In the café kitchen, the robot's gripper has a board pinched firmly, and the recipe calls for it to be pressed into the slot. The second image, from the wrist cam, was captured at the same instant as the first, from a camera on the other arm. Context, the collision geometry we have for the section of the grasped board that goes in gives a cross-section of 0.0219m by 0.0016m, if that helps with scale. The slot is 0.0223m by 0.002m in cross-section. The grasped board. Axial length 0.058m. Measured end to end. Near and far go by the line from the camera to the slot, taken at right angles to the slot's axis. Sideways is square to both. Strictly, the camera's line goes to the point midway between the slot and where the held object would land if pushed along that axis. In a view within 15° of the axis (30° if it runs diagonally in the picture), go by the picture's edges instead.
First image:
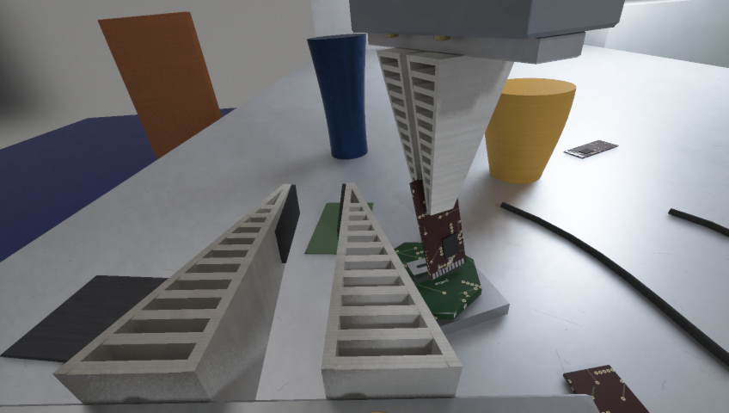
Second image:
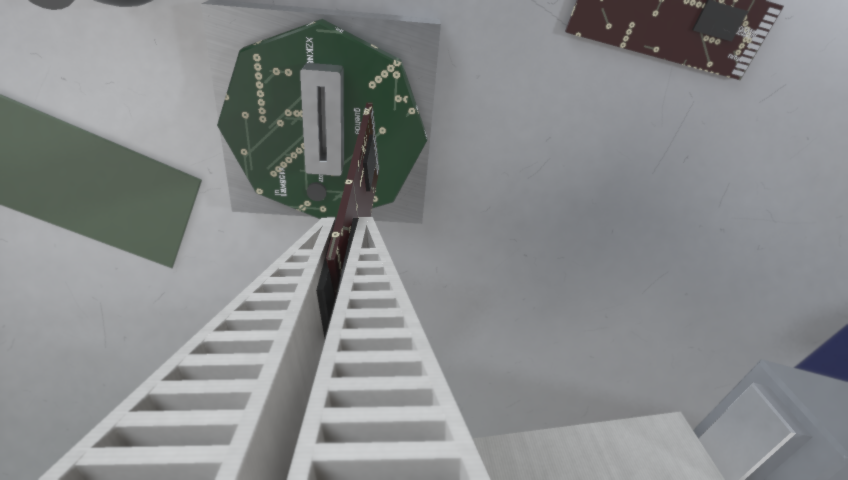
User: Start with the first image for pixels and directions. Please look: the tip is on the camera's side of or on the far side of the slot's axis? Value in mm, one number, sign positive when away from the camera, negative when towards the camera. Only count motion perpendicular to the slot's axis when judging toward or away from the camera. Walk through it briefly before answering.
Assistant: The first image: tip at (448, 270), slot at (434, 262)
The second image: tip at (373, 138), slot at (321, 125)
Let g be the gap along the axis, d the offset away from the first image's camera, and s the offset to the right in the first image
s ≈ 7.4 mm
In the first image it looks -4.1 mm out along the axis: 0.76 g + 0.65 d - 0.02 s = -4.1
In the second image it looks 14.0 mm across the axis (right is positive): -0.99 d + 0.12 s = 14.0
Solving: g = 6.1 mm, d = -13.2 mm
Answer: -13.2
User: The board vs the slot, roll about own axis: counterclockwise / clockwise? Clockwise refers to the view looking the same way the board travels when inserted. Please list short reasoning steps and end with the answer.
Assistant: Across its tip, its midline runs from (430, 280) to (465, 261)
Matched to the slot, that would run from (429, 278) to (466, 262)
So it's rolled about 6° counterclockwise
Answer: Counterclockwise
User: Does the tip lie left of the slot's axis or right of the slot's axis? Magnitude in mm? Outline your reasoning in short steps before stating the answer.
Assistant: Tip at (448, 270), slot at (434, 262)
Gap along the axis ≈ 6.2 mm
Pushed straight in, it lands at (447, 279)
Its miss has a component of 13.7 px right
Scale that way ≈ 1.85 px/mm
Offset = 13.7 / 1.85 = 7.4 mm
Answer: 7.4 mm right
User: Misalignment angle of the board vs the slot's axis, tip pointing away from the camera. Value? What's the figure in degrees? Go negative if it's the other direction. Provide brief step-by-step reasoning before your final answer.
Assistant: If it were straight, the board would be seen about 48° from end-on
It's seen about 46° from end-on
Its rear end leans 48 - 46 = 2° towards the camera, so its tip points away from the camera
Answer: 2
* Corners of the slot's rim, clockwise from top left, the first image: (416, 265), (451, 256), (452, 258), (417, 268)
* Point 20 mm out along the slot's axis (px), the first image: (435, 233)
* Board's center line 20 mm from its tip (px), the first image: (443, 241)
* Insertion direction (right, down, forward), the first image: [0.08, 0.87, 0.49]
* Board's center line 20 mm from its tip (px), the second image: (363, 180)
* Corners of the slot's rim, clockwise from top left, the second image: (317, 86), (324, 87), (326, 161), (319, 161)
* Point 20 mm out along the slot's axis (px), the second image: (309, 154)
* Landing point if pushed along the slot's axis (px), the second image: (374, 130)
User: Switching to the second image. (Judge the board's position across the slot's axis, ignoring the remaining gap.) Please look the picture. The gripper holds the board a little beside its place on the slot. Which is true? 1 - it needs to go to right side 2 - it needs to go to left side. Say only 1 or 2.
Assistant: 2
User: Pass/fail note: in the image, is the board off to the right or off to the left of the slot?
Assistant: Off to the right
